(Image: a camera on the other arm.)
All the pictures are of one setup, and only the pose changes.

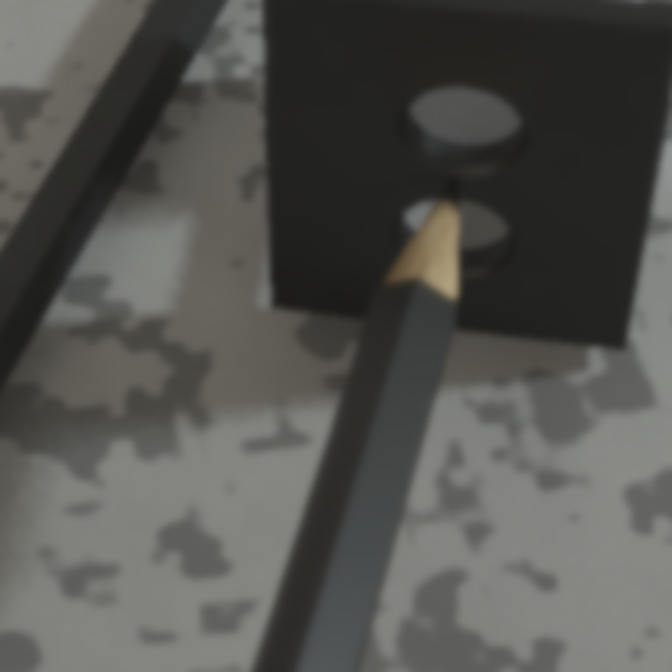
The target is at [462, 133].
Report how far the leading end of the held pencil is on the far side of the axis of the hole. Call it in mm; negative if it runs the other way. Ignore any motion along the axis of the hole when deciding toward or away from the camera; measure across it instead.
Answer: +6.4
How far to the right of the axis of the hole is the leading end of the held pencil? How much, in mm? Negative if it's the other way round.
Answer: -0.1
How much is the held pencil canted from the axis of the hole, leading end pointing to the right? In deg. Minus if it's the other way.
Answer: +6
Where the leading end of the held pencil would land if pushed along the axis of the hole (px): [454, 179]

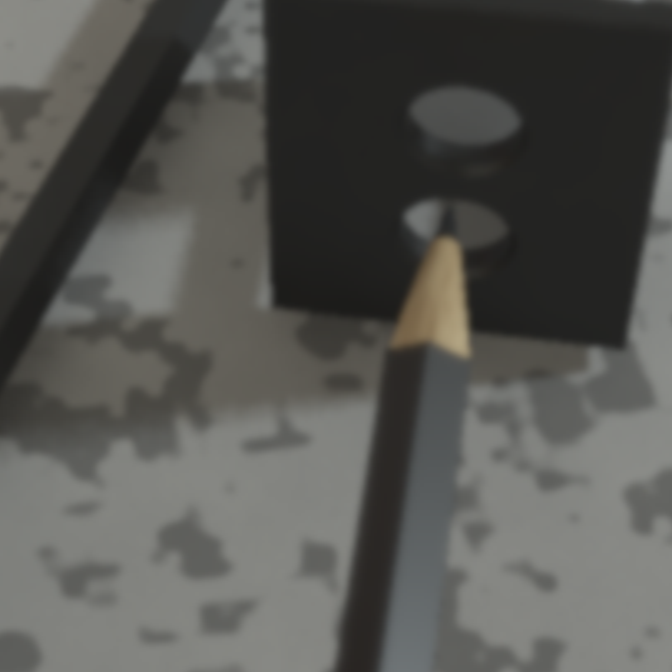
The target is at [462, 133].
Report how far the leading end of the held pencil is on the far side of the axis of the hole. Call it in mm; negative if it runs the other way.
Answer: +0.3
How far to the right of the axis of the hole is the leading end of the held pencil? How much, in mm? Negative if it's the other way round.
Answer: -0.2
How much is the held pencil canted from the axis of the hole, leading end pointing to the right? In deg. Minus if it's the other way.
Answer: 0
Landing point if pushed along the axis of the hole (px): [460, 135]

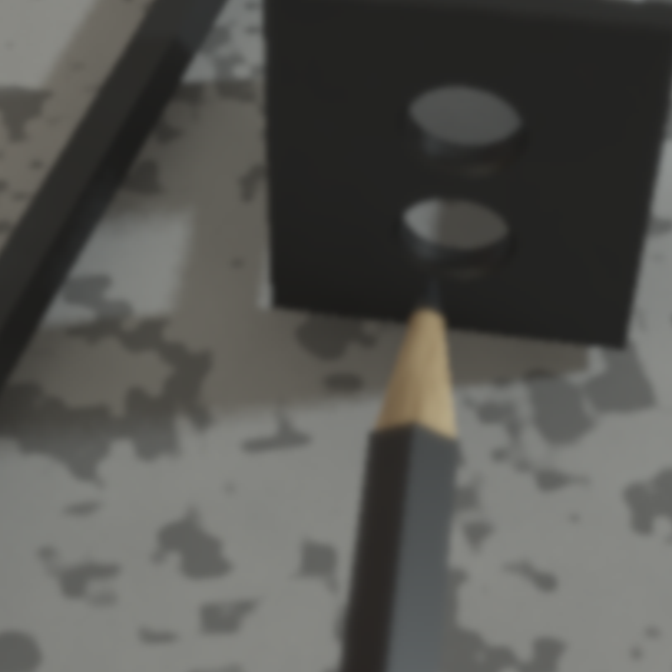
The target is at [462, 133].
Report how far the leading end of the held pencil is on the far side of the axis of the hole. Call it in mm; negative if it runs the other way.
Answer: -1.5
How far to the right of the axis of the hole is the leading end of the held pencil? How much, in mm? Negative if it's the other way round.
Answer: -0.9
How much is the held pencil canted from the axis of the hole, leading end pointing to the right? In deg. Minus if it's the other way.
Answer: -1
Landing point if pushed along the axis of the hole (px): [453, 120]
